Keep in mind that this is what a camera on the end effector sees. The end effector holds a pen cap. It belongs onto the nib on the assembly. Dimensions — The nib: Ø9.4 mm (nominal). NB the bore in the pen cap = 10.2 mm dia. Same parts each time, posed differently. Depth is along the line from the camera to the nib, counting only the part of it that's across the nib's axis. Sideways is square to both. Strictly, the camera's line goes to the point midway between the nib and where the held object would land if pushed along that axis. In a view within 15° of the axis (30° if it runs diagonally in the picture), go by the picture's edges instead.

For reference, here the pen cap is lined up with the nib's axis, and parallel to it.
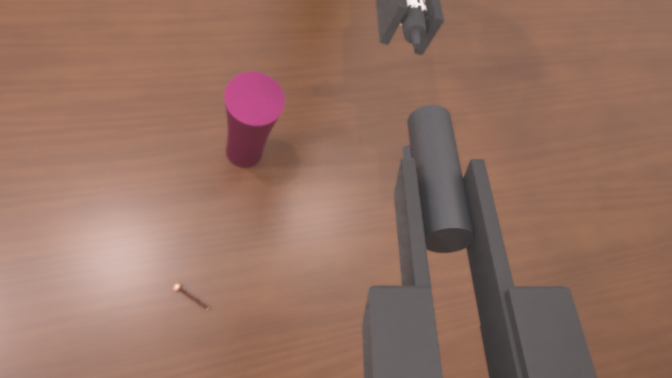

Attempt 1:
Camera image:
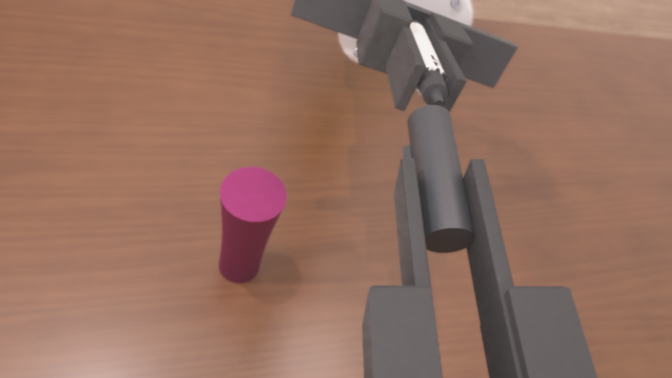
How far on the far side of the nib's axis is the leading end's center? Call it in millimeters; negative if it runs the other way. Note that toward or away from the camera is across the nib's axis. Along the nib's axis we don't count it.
2.0
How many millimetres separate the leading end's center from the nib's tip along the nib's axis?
3.8 mm
